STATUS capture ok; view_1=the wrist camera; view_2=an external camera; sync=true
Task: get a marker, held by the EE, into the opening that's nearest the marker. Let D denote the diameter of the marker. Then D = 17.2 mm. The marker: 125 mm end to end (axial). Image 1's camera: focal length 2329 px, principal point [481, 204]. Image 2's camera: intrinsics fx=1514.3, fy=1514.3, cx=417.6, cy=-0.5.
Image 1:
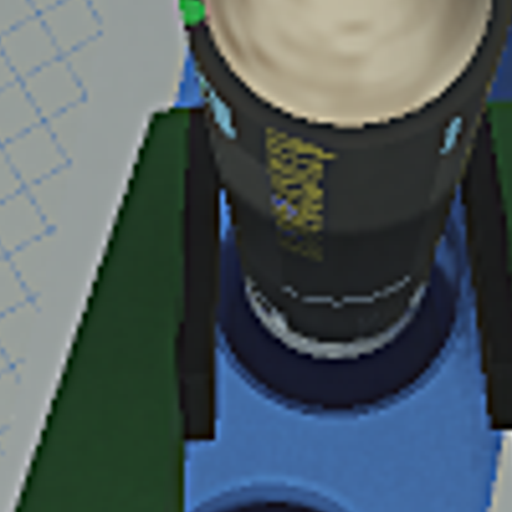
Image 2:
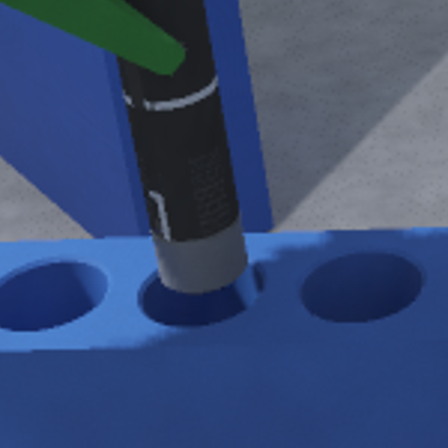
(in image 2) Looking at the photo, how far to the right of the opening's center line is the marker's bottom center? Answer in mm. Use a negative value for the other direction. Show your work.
Bottom at [204, 270], opening at [202, 287]
Gap along the axis ≈ 3.6 mm
Pushed straight in, it lands at [207, 286]
Its miss has a component of 5.7 px to the right
Scale that way ≈ 5.2 px/mm
Offset = 5.7 / 5.2 = 1.1 mm
Final answer: 1.1

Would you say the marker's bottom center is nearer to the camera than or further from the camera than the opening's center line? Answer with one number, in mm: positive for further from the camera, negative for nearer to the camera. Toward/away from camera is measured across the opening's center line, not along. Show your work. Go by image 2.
Bottom at [204, 270], opening at [202, 287]
Gap along the axis ≈ 3.6 mm
Pushed straight in, it lands at [207, 286]
Its miss has a component of 0.1 px further from the camera
Scale that way ≈ 2.86 px/mm
Offset = 0.1 / 2.86 = 0.0 mm
Final answer: 0.0

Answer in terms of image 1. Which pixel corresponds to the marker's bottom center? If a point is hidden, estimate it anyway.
[335, 267]

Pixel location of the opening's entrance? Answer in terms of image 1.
[336, 284]

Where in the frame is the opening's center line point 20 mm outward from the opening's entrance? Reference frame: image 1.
[339, 252]

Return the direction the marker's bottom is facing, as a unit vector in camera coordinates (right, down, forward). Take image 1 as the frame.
[-0.07, 0.17, 0.98]

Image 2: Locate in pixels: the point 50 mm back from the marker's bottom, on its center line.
[162, 39]

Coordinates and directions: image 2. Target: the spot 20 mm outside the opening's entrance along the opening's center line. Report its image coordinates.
[186, 200]

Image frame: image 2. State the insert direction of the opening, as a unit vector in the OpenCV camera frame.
[0.10, 0.91, 0.41]

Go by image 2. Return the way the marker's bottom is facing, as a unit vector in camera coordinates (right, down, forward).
[0.10, 0.91, 0.40]

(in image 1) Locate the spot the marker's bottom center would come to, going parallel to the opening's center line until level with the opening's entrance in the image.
[335, 272]
